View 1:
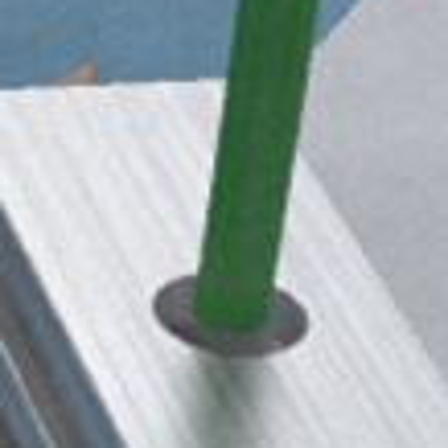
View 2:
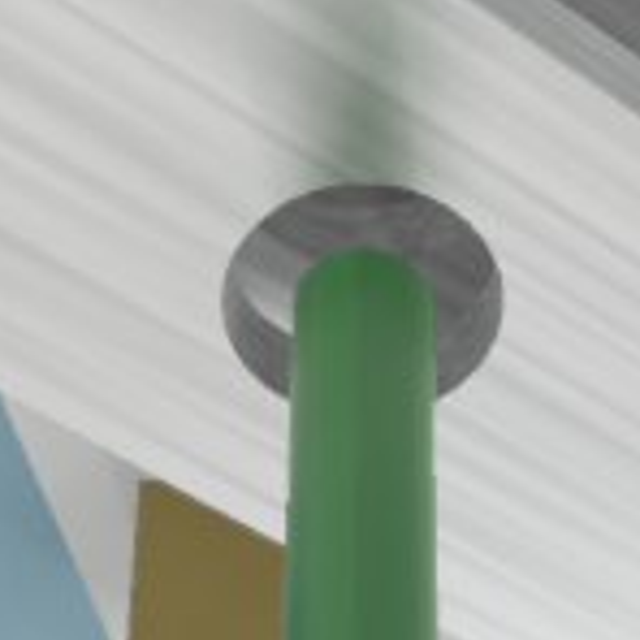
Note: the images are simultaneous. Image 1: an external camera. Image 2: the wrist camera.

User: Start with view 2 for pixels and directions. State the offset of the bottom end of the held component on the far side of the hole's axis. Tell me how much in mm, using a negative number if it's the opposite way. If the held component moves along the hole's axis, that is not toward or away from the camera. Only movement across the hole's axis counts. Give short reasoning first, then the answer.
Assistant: View 2: tip at [362, 307], hole at [362, 306]
View 1: tip at [230, 312], hole at [230, 313]
Let g be the gap along the axis, d the offset away from view 2's camera, and s the offset to the right in view 2
s ≈ 0.0 mm
In view 2 it looks 0.1 mm out along the axis: 0.61 g + 0.79 d = 0.1
In view 1 it looks 0.1 mm out along the axis: 0.85 g - 0.45 d - 0.27 s = 0.1
Solving: g = 0.1 mm, d = 0.0 mm
Final answer: 0.0
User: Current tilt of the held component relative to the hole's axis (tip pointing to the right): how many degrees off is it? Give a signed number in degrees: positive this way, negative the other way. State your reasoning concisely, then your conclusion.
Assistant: Tip at [362, 307]
20 mm back along its center line: [361, 514]
If it were straight, that would be at [361, 514]
The difference has a component of 0.0 px to the right
At about 16.17 px/mm, that's 0.0 / 16.17 = 0.0 mm
Its rear end leans asin(0.0 / 20) = 0° that way
Final answer: 0
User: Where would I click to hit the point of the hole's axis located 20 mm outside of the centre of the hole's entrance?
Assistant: [361, 512]
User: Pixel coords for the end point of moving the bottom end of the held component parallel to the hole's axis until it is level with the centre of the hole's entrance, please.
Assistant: [362, 306]
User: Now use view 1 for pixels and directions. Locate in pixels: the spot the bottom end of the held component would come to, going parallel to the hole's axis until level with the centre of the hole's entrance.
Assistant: [230, 313]
